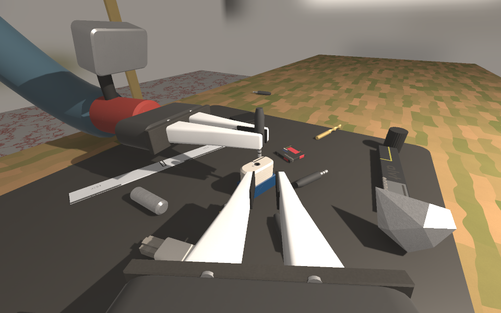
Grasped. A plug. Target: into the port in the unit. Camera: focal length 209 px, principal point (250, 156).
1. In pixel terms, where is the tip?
(259, 156)
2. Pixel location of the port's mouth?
(257, 164)
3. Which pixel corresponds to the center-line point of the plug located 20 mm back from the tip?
(259, 137)
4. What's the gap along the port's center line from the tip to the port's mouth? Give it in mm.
7.4 mm
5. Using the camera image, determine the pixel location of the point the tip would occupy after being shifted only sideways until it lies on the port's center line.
(257, 157)
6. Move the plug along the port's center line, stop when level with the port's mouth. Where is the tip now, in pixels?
(259, 163)
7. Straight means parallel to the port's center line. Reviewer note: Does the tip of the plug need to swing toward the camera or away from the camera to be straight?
The tip needs to swing 3.3° away from the camera.
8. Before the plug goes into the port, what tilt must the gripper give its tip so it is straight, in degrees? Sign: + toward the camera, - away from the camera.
-3.3°
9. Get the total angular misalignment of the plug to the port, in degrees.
3.7
